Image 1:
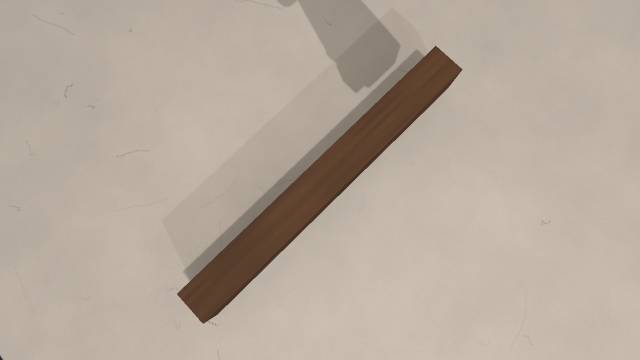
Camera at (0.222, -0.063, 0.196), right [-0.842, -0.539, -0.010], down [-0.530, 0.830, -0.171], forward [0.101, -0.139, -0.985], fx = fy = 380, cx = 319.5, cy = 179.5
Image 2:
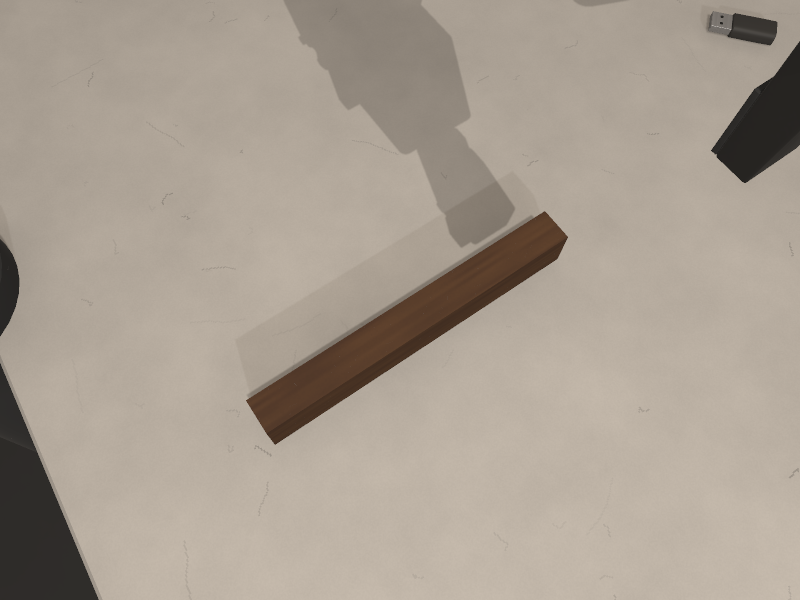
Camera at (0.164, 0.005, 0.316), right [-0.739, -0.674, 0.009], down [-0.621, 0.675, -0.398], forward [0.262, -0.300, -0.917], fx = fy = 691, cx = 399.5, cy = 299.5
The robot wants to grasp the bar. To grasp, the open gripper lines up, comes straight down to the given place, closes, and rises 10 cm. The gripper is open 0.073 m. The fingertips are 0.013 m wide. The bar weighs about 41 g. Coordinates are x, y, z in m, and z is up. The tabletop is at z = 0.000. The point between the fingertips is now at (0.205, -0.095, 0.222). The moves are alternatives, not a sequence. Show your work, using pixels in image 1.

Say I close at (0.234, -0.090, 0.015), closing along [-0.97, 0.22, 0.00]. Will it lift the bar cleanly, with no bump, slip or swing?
Open fingertips: (279, 131) and (386, 237)
Their height above the table: 0.015 m
Way in: clear.
The fingers overlap it by 0.008 m from their tips.
Width at the pads: 0.017 m
Once gripped, the pads press on it head-on.
Weight: about 41 g
Center of mass: (326, 180), 0.001 m horizontally from the middle of where it's gripped
The pads can hold that.
Answer: Yes

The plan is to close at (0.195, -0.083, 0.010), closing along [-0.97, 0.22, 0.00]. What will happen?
Open fingertips: (338, 187) and (447, 297)
Their height above the table: 0.010 m
Way in: a finger hits the bar at (329, 192).
Answer: A finger hits the bar on the way in.

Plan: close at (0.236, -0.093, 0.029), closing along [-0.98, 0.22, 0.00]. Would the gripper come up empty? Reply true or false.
Open fingertips: (277, 115) and (392, 228)
Their height above the table: 0.029 m
Way in: clear.
Between the pads: nothing. They close 0.006 m short of it.
Answer: true
